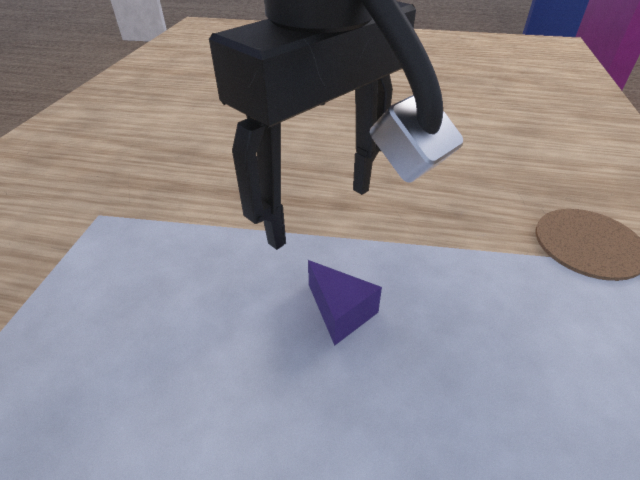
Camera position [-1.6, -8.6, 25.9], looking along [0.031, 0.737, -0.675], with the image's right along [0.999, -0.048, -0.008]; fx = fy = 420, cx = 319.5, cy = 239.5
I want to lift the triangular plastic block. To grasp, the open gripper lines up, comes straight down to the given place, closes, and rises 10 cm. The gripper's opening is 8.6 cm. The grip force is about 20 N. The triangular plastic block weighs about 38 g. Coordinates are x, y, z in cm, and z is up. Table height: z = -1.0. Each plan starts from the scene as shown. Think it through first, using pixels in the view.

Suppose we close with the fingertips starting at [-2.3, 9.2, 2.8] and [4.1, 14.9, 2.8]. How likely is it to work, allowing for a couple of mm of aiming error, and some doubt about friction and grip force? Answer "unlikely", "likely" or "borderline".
Open fingertips: [299, 313] and [379, 251]
Their height above the table: 3.8 cm
Way in: clear.
Between the pads: nothing. They close 0.8 cm short of it.
Answer: unlikely

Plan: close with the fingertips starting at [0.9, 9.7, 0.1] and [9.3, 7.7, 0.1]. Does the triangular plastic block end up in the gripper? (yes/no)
Open fingertips: [345, 328] and [465, 347]
Their height above the table: 1.1 cm
Way in: a finger hits the triangular plastic block at [346, 306].
Answer: no

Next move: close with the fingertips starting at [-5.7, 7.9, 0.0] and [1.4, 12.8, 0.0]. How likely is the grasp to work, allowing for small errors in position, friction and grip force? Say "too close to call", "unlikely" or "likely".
Open fingertips: [253, 354] and [347, 297]
Their height above the table: 1.0 cm
Way in: a finger hits the triangular plastic block at [344, 276].
Answer: unlikely
